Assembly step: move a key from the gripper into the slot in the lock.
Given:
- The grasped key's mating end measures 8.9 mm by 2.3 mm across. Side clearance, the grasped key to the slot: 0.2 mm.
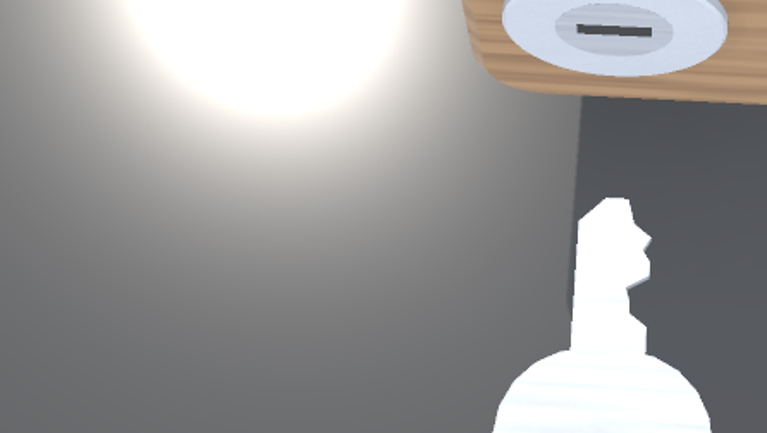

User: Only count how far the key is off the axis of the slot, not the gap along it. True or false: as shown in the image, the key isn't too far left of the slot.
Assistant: True

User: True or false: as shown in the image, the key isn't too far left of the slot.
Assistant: True

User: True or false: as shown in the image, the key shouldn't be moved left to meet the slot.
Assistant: False

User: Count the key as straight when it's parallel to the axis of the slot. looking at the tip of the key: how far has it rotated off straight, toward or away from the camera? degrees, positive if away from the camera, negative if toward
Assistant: -7.7°

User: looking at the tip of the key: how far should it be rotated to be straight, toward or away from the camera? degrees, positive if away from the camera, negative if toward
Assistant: +7.7°

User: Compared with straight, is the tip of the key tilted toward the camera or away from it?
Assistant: The tip is tilted 7.7° toward the camera.
